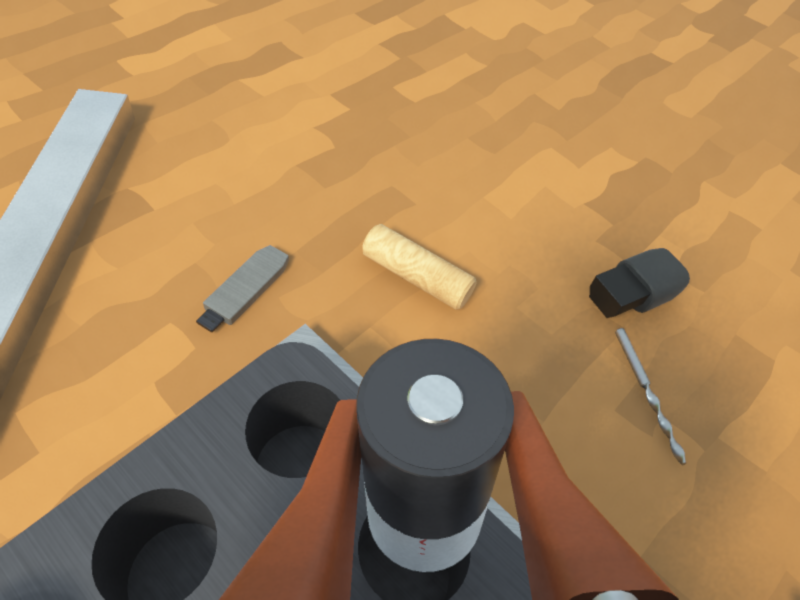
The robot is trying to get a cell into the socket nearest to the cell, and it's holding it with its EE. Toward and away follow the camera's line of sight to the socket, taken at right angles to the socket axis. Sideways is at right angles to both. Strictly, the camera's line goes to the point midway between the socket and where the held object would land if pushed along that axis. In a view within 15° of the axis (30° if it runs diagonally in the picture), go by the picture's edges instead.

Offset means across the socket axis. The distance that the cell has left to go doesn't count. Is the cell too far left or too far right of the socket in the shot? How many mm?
Left, 1.5 mm

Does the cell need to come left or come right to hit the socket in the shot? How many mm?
Right, 1.5 mm

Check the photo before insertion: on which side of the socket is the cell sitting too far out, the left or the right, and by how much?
The left, 1.5 mm

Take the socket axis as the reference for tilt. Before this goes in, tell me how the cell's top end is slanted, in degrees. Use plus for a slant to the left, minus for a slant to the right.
+7°

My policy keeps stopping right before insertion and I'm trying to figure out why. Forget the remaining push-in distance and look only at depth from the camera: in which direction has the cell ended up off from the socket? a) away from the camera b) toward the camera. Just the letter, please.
a
